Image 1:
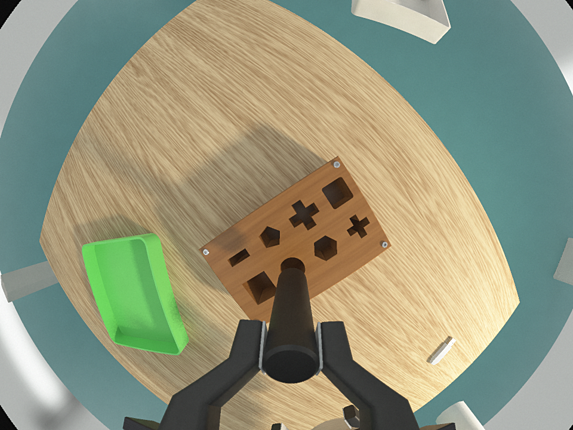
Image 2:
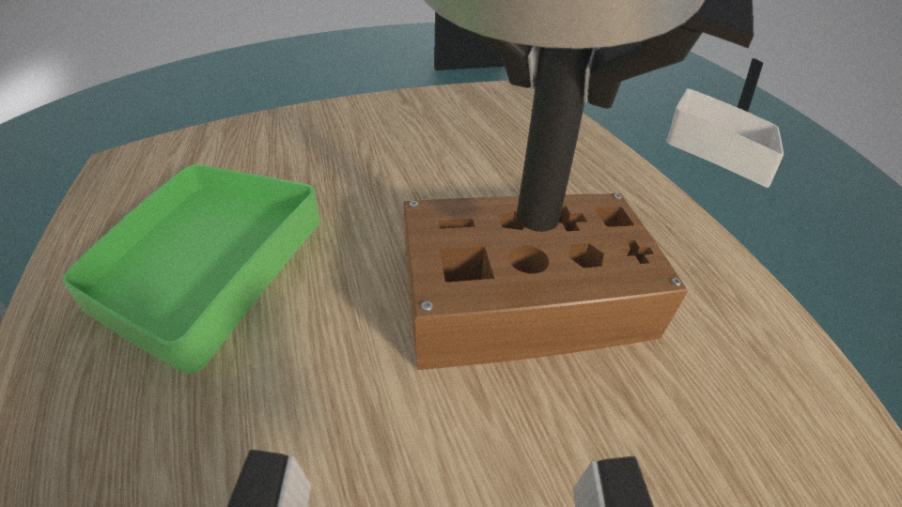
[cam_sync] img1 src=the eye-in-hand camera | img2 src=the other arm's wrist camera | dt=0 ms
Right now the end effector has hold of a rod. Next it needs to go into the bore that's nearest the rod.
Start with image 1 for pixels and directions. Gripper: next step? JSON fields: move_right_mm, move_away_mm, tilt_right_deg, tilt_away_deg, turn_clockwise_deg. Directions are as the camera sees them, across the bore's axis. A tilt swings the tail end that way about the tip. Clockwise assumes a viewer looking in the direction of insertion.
{"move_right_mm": -0.1, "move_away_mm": 0.0, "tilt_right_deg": 0, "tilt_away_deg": 0, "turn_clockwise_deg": 0}

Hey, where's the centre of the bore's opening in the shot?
(292, 269)

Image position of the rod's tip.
(292, 280)

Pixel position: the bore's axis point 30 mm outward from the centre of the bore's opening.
(292, 283)

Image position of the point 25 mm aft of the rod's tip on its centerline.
(292, 295)

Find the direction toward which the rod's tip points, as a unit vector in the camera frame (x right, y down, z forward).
[0.00, -0.08, 1.00]

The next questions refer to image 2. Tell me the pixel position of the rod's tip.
(537, 219)

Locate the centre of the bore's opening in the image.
(528, 259)

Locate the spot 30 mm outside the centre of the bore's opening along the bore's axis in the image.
(538, 209)

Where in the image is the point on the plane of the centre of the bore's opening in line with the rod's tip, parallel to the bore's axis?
(529, 259)

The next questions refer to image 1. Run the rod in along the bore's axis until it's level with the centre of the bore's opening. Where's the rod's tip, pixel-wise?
(292, 269)
